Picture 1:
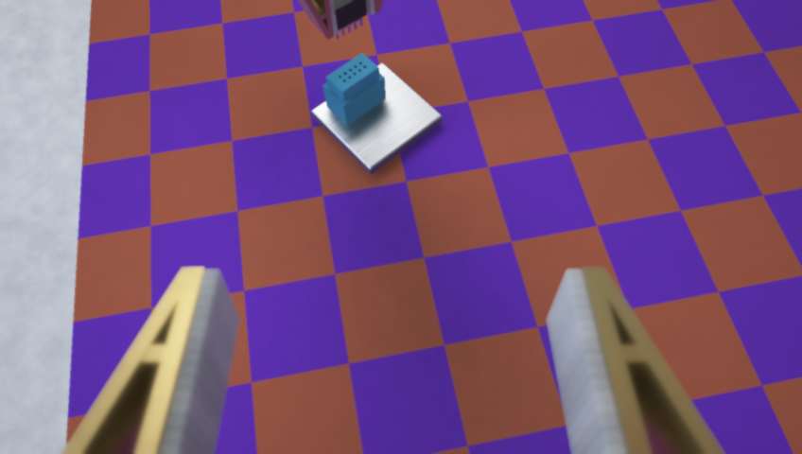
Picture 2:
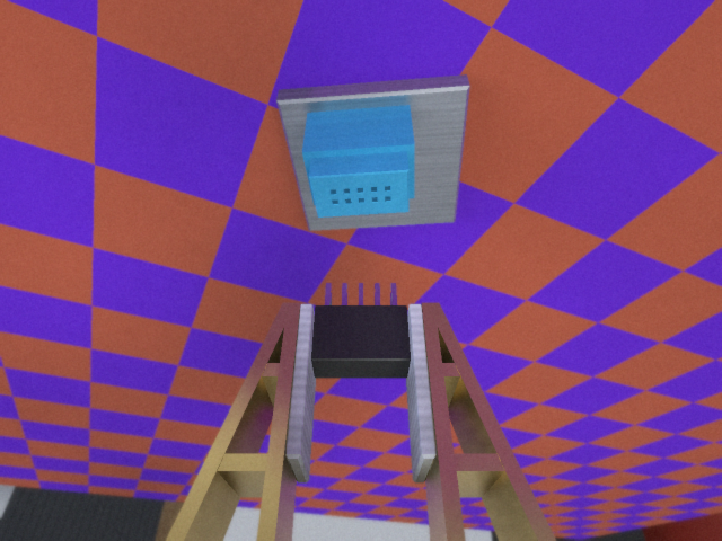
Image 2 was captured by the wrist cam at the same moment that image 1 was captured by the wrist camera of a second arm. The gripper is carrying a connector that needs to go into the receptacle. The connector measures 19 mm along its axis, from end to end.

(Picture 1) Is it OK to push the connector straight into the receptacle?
No. Roll the connector 5° counterclockwise, as seen from its rear end. Then slide it straight in.

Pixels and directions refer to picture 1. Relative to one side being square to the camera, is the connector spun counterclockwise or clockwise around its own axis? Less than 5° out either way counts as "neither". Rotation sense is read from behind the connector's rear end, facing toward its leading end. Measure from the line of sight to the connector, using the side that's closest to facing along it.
Counterclockwise

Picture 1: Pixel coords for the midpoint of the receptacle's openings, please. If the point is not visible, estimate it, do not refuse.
x=352, y=71

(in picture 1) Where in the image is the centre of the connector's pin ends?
x=347, y=29

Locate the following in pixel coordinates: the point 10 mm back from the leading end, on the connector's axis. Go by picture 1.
x=345, y=13

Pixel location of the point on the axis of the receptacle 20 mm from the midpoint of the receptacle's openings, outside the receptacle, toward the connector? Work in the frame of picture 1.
x=349, y=44

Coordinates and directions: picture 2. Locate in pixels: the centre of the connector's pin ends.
x=360, y=289

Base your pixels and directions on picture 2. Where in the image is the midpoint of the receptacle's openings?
x=360, y=195

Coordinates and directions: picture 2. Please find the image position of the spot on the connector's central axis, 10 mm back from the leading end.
x=360, y=328

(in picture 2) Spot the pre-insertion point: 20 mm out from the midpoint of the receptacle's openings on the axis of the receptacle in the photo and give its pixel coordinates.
x=360, y=254

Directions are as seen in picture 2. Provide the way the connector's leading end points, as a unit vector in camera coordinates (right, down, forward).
[0.00, -0.78, 0.63]

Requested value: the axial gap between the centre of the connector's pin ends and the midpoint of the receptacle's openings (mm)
30.2

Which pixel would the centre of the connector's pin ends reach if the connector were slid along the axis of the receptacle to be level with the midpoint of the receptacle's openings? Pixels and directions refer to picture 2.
x=360, y=196

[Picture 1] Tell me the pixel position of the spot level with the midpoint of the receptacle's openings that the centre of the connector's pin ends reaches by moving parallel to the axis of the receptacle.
x=352, y=71
